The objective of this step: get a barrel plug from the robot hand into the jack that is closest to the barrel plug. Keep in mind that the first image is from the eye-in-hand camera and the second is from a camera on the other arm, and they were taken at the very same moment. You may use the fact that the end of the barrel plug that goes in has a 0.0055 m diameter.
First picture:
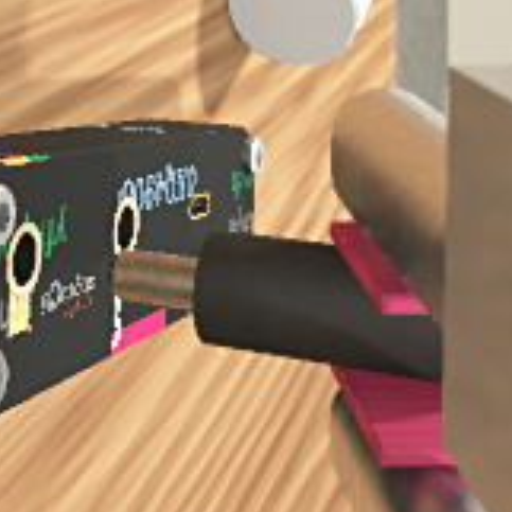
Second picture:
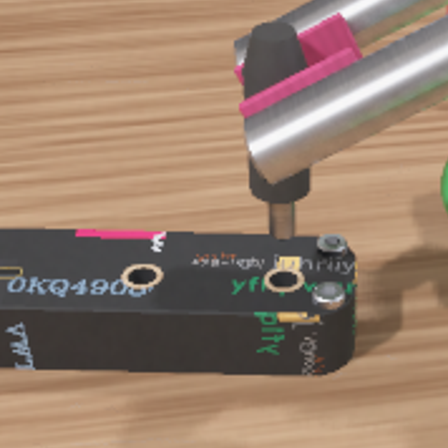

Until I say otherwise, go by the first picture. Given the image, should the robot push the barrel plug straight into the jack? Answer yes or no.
Yes. It's lined up and straight, so push it straight in.
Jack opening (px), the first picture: (24, 259)
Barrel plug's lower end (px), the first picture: (115, 272)
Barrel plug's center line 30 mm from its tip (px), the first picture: (396, 313)
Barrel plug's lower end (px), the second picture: (282, 234)
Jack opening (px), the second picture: (283, 279)
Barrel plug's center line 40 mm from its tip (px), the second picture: (274, 42)
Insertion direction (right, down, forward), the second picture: [-0.01, 0.69, 0.72]
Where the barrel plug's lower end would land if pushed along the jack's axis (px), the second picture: (284, 279)
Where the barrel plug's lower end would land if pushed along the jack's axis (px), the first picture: (24, 259)
